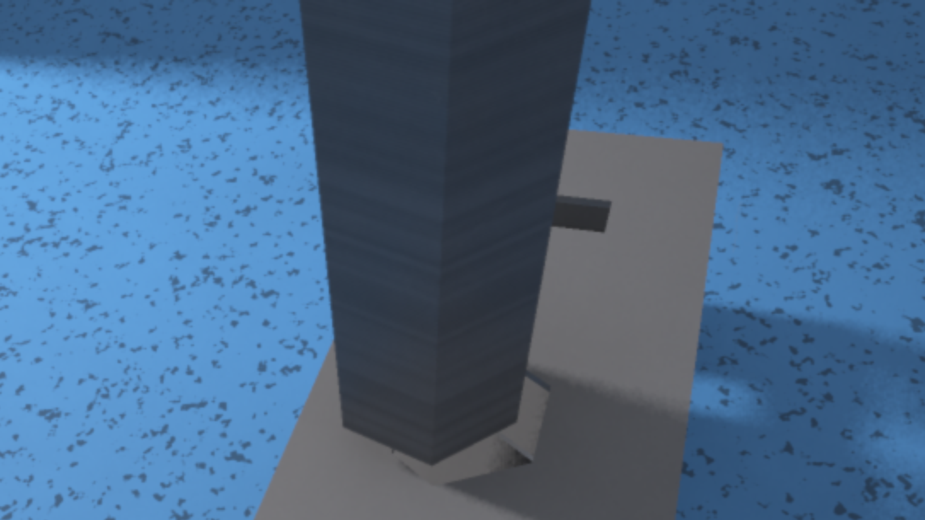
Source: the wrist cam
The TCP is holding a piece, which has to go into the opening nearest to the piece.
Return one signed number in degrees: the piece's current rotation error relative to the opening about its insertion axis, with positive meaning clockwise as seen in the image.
-17.6
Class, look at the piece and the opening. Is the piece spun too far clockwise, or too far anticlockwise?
anticlockwise
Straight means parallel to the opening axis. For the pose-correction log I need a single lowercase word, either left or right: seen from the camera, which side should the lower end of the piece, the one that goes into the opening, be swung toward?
right
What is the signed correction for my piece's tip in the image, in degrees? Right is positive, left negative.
2.8°
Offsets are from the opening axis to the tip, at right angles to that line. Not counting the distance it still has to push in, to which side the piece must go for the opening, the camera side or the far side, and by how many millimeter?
To the camera side, 1.3 mm.
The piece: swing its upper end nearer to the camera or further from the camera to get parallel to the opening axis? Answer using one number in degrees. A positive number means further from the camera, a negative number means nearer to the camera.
0.2
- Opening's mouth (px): (457, 407)
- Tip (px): (427, 386)
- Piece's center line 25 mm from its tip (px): (430, 282)
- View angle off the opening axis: 38.6°
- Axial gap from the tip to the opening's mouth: 4.8 mm
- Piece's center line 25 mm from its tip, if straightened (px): (422, 281)
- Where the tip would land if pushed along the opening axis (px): (427, 403)
